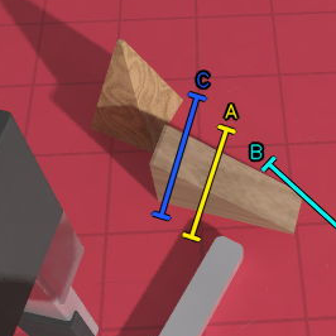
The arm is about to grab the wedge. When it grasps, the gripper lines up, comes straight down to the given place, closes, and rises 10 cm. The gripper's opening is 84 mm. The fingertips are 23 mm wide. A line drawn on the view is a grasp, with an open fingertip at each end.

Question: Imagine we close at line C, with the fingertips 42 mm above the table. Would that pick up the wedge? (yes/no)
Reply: yes
